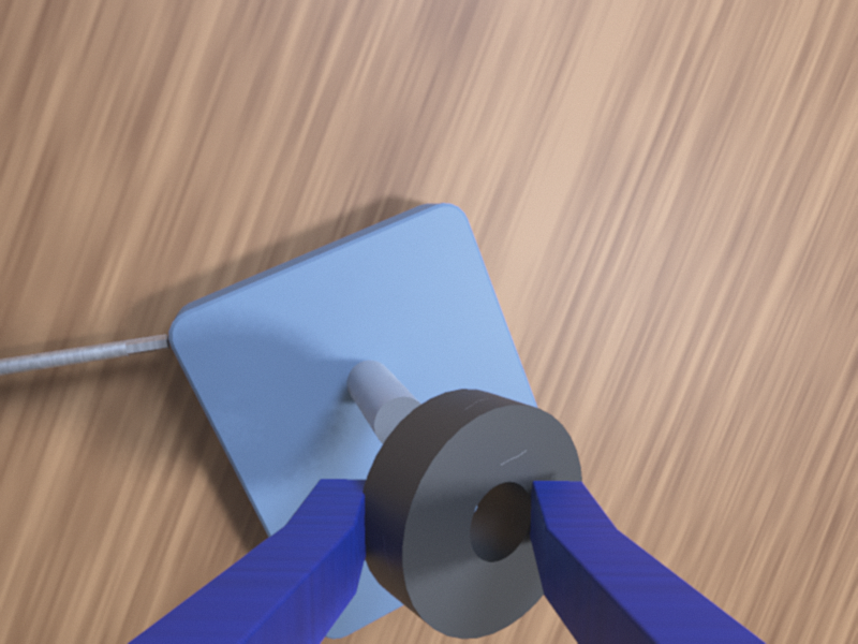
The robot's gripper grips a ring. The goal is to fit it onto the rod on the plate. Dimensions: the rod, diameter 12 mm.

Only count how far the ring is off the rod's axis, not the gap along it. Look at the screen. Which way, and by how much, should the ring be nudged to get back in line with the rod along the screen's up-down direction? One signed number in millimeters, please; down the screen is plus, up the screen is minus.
-8.7 mm
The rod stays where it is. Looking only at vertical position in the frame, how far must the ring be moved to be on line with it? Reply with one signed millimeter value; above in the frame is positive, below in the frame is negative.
+8.7 mm
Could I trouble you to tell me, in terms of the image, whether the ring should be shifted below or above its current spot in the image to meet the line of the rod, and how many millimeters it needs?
Above, 8.7 mm
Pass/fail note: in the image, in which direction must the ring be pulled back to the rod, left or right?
Left
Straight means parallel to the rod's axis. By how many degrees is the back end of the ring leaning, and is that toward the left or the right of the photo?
21°, toward the right.
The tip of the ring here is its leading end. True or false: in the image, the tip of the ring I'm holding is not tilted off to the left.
False
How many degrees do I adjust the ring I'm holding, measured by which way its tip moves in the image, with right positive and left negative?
21°
